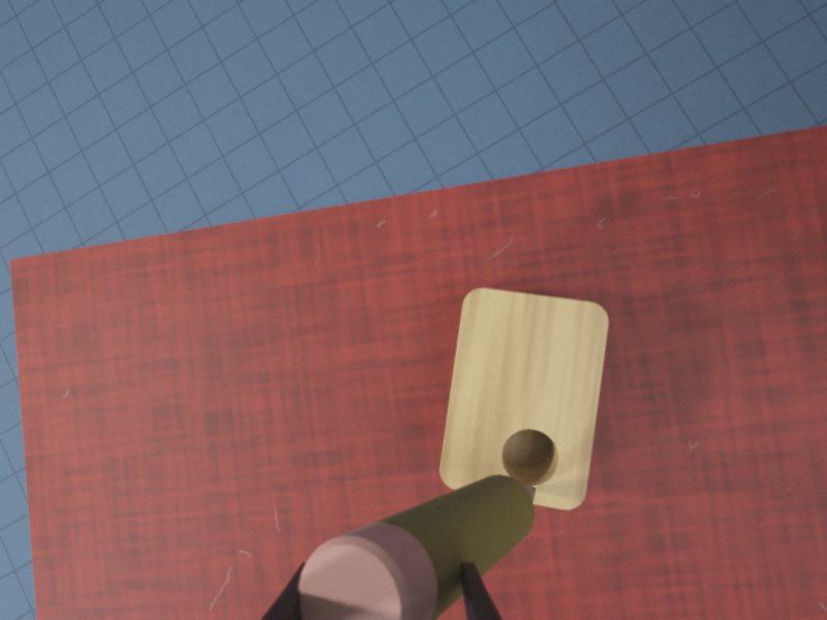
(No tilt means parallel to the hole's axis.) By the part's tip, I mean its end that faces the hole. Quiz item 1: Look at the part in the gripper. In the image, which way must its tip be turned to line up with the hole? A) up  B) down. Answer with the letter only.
A
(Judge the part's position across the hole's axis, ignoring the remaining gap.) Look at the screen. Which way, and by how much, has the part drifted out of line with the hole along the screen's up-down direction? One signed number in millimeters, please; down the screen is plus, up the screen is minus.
+10.1 mm
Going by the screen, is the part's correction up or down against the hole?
The correction is up on the screen.
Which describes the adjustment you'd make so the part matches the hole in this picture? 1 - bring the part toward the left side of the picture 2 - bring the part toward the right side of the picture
1
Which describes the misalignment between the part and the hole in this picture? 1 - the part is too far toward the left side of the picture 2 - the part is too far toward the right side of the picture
2
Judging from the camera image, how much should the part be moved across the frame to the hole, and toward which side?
0.8 mm toward the left
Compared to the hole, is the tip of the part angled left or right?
Right.
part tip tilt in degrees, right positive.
15.0
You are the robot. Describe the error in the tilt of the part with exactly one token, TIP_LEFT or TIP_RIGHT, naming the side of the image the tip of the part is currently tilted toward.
TIP_RIGHT
